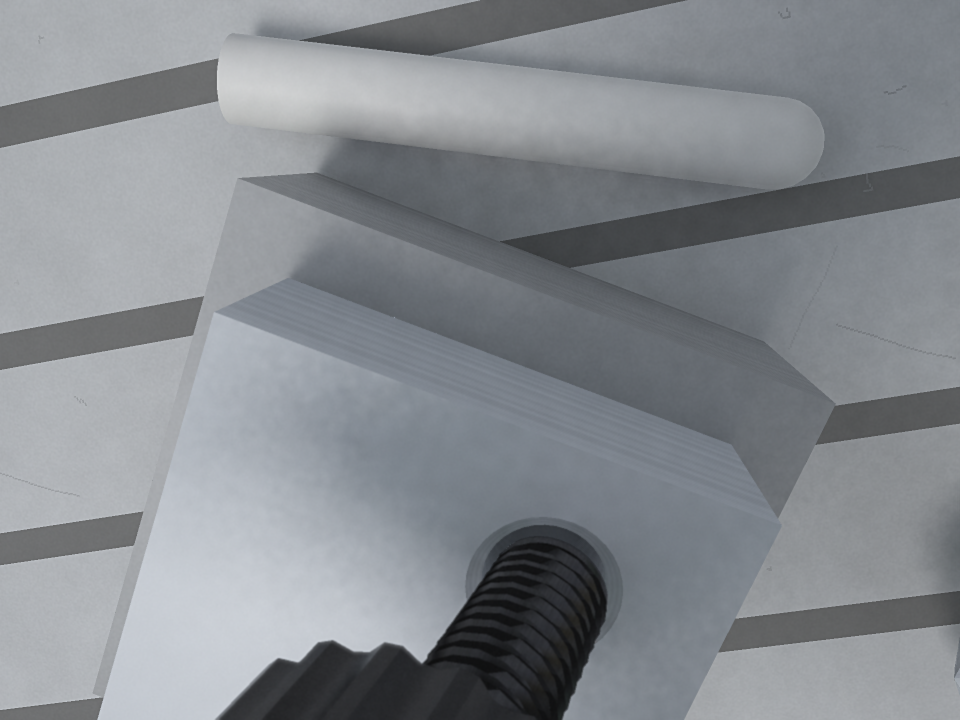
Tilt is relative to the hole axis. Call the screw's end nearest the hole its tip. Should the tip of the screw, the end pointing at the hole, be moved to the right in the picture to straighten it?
No
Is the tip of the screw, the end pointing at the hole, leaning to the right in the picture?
Yes
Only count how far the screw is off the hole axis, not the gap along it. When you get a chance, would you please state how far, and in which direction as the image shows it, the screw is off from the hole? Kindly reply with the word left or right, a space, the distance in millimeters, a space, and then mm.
right 0.9 mm
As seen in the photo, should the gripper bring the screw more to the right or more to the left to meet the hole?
It should bring it more to the left.
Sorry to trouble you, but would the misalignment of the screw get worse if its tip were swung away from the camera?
No
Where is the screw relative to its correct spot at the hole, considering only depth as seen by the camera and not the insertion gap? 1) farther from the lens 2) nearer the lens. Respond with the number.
2
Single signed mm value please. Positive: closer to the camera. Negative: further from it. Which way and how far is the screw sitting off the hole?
1.6
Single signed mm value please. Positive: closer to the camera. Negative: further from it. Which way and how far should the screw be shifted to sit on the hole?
-1.6
